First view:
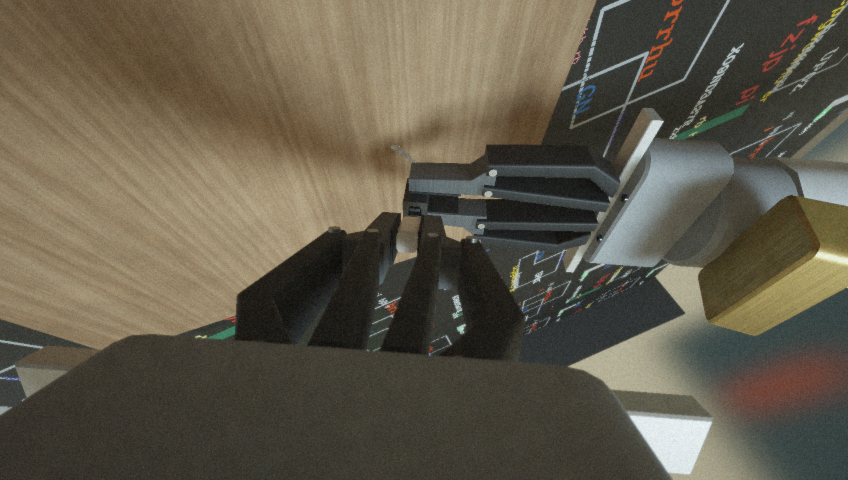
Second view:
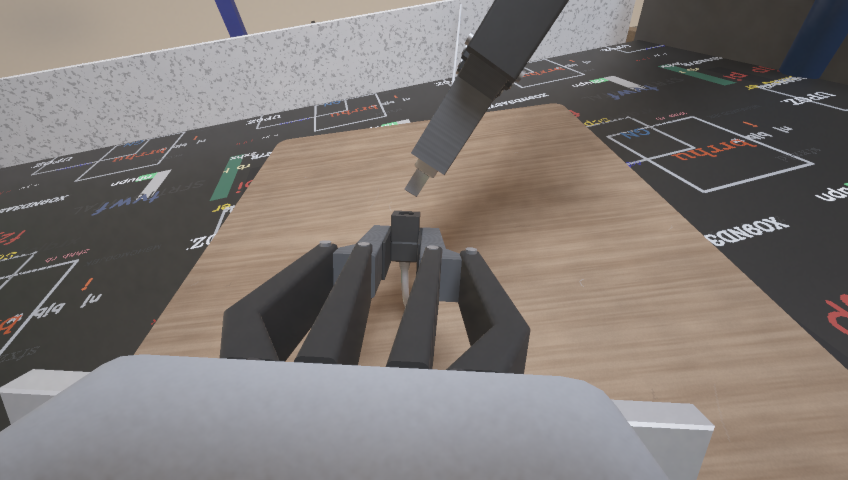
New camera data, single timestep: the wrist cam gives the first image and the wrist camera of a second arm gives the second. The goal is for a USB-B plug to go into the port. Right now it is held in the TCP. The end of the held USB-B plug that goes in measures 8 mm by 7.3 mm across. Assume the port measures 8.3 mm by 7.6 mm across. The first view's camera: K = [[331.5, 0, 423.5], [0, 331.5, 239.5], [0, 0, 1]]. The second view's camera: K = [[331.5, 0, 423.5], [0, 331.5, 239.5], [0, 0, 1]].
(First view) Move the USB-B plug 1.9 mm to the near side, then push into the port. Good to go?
Not yet. That move goes the wrong way. Swing the USB-B plug's tail end 29.9° to the far side, pivoting on its leading end. Shift the USB-B plug 1.9 mm to the far side. Then slide it straight in.
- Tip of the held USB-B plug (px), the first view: [412, 221]
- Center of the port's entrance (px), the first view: [414, 211]
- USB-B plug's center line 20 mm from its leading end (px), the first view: [410, 230]
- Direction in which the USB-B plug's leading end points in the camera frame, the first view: [0.04, -0.30, 0.95]
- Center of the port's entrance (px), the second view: [406, 213]
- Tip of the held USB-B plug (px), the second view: [410, 192]
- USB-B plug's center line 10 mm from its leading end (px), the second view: [421, 175]
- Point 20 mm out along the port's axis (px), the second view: [407, 173]
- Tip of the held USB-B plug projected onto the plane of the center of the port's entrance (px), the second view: [410, 213]
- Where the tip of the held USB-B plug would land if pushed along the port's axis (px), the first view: [414, 208]
